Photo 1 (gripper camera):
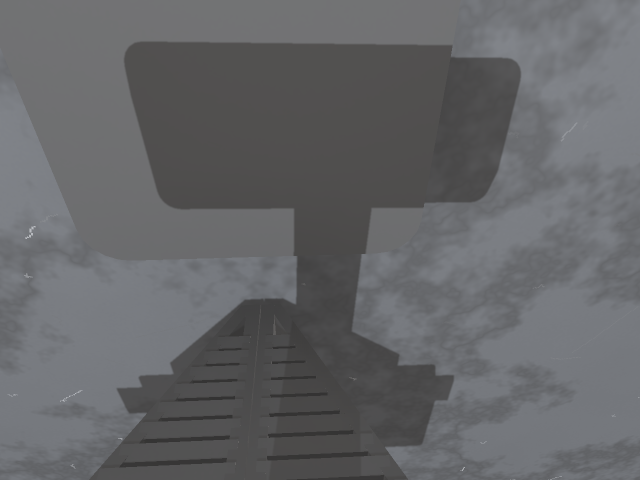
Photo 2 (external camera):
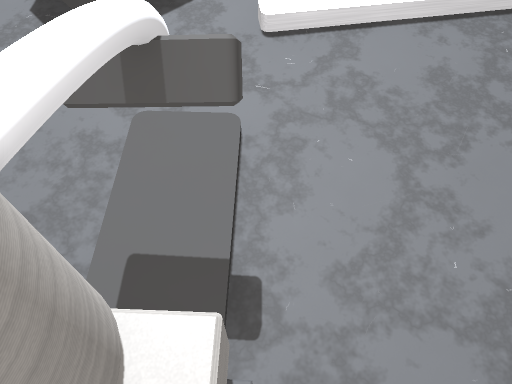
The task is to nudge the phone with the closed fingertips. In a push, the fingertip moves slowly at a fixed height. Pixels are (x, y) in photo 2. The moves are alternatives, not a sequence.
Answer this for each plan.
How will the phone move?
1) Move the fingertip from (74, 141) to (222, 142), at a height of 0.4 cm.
It slides, and turns clockwise by about 40° (seen from above).
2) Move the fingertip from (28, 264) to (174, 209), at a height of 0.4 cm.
It slides along with almost no turn.
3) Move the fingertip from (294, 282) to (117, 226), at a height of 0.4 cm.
It slides, and turns clockwise by about 35° (seen from above).
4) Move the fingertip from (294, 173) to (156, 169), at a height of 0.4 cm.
It slides, and turns counterclockwise by about 35° (seen from above).
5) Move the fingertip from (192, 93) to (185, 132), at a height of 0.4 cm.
It slides along with almost no turn.
